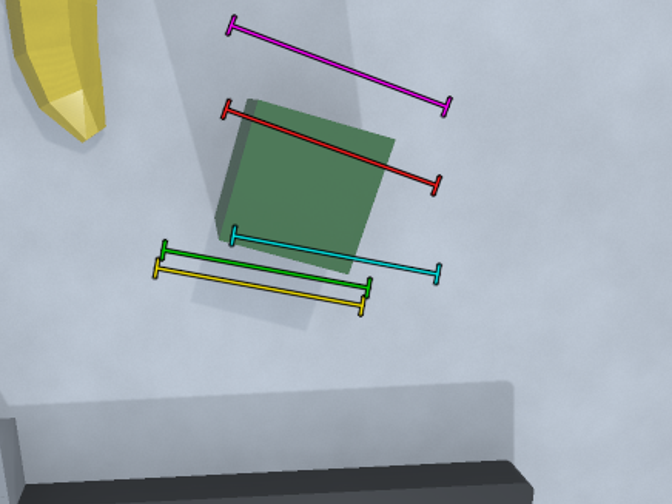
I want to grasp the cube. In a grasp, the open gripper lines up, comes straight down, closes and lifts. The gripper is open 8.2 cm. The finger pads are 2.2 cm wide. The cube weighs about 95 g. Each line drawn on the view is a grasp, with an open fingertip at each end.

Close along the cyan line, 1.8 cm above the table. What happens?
A finger hits the cube on the way in.
